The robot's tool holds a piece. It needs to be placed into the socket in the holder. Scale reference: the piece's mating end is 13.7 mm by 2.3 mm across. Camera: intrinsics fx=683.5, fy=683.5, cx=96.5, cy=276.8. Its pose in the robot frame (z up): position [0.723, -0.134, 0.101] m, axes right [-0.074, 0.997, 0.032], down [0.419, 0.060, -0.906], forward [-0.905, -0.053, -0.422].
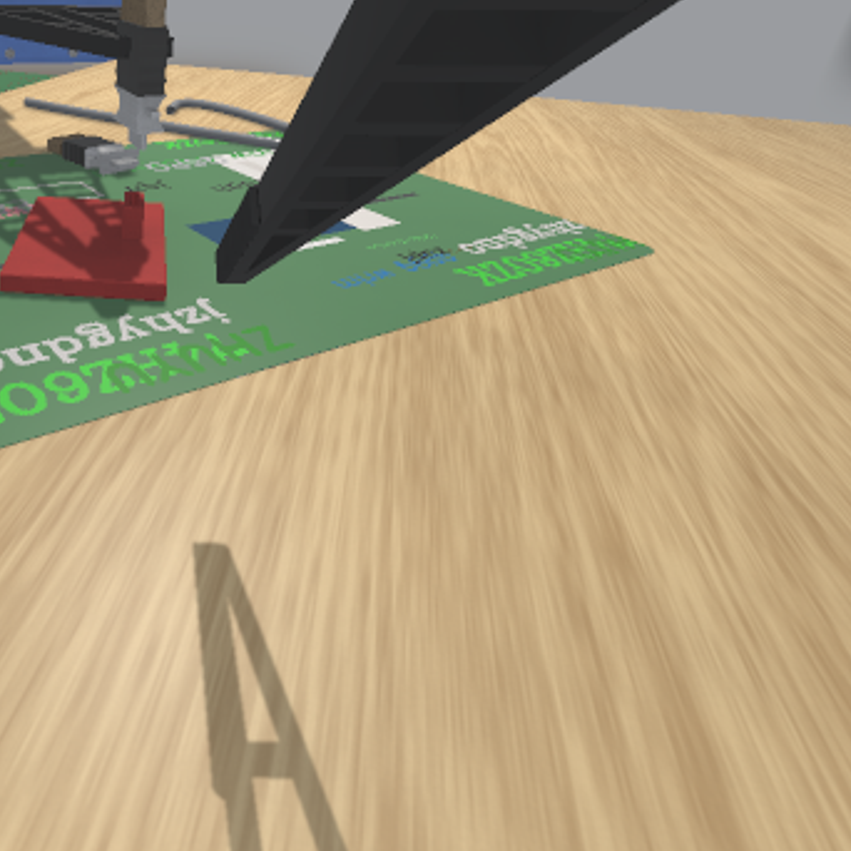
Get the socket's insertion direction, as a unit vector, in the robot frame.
[0.00, 0.00, -1.00]
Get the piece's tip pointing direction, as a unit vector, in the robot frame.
[-0.04, 0.01, -1.00]
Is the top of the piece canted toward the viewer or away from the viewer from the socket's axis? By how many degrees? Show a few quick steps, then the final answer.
If it were straight, the piece would be seen about 76° from end-on
It's seen about 74° from end-on
Its top leans 76 - 74 = 2° toward the viewer, so its tip points away from the viewer
So: 2° toward
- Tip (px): (136, 145)
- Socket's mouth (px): (134, 199)
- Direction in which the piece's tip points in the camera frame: [-0.02, 0.89, 0.45]
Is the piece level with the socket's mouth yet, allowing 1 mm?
No
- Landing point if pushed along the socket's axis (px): (134, 192)
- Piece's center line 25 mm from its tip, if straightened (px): (140, 77)
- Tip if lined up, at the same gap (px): (137, 151)
